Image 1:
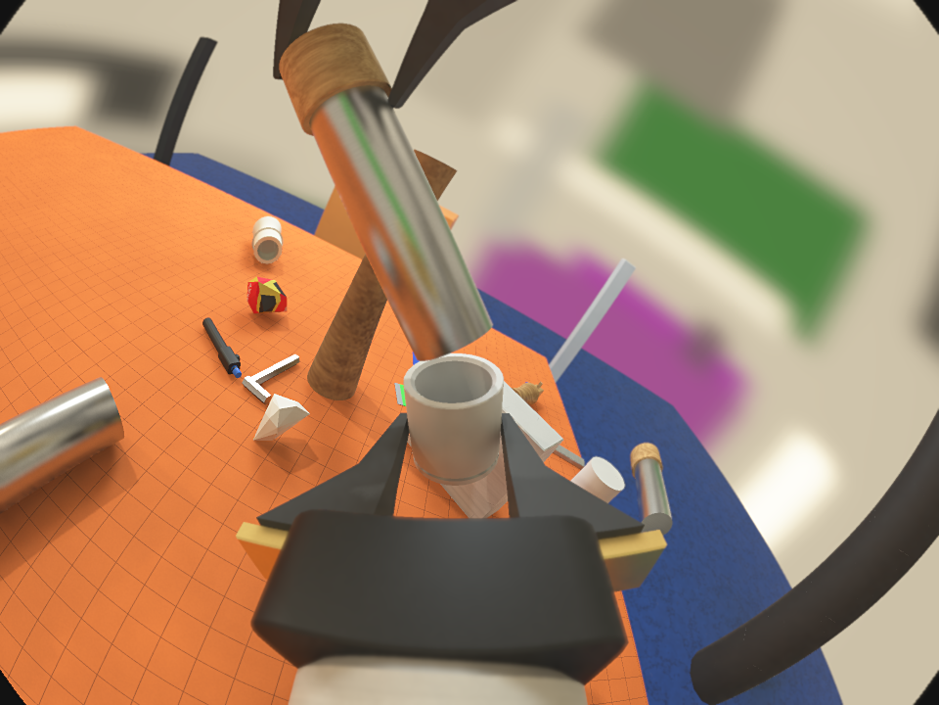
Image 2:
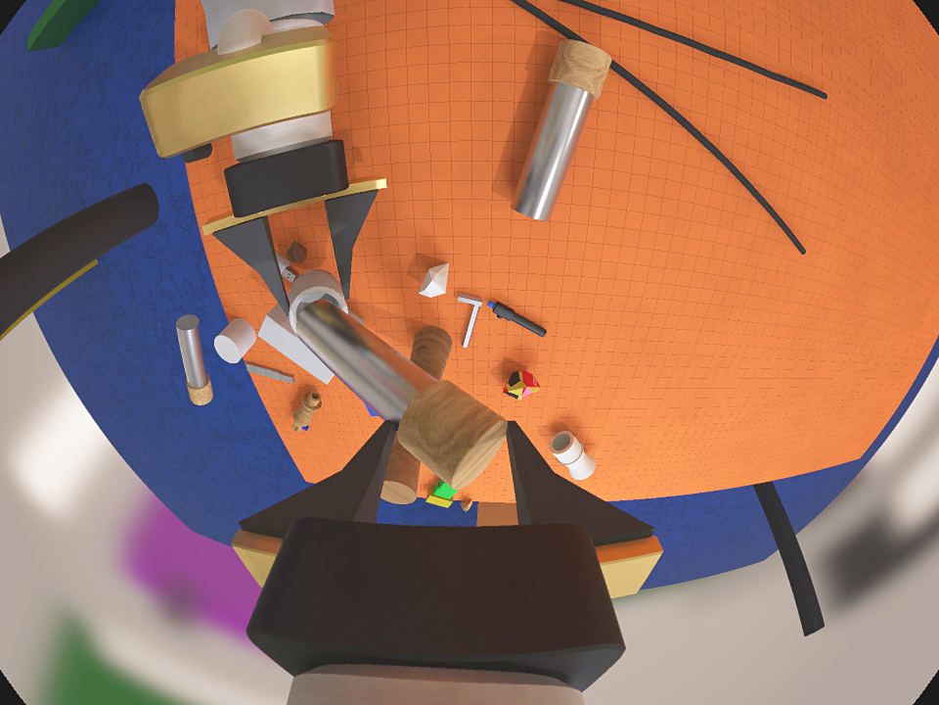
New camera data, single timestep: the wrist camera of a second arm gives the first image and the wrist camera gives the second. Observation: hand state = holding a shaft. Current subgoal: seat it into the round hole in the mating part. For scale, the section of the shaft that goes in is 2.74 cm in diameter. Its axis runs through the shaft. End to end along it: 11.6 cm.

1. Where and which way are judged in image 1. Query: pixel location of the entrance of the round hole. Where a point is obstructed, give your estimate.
(453, 377)
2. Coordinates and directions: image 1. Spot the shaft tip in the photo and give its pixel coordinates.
(454, 340)
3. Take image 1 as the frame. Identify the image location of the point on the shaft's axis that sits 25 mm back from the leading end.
(421, 270)
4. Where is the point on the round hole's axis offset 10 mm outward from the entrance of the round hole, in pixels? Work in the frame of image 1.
(452, 352)
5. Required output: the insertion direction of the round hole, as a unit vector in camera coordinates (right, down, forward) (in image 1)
[0.00, 0.88, 0.48]
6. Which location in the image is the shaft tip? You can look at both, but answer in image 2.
(317, 322)
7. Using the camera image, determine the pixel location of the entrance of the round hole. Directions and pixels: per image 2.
(318, 315)
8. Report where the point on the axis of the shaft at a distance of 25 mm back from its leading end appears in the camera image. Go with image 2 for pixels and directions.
(341, 343)
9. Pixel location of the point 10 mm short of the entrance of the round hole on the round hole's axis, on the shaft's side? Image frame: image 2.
(319, 322)
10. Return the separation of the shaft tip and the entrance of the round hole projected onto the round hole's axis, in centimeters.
1.62
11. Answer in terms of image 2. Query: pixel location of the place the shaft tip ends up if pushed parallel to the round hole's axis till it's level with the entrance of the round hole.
(316, 311)
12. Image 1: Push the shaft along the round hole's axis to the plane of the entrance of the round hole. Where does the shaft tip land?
(455, 381)
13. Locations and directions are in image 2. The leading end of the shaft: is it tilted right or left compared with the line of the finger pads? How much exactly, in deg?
48 deg left
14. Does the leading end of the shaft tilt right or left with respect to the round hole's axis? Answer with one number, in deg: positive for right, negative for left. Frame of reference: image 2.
-25
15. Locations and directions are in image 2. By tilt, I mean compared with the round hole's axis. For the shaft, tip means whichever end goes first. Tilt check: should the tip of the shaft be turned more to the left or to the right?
right
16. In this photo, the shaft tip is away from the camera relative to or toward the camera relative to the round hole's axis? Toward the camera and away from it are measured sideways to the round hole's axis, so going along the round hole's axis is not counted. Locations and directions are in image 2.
toward
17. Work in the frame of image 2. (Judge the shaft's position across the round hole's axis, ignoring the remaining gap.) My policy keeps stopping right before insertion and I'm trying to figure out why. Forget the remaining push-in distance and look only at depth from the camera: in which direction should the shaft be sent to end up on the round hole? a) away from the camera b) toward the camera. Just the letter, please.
a
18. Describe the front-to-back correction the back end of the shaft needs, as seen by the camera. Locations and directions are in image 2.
Leaning toward the camera
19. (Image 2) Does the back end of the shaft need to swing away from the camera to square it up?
No
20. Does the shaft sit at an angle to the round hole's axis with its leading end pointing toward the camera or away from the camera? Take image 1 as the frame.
toward
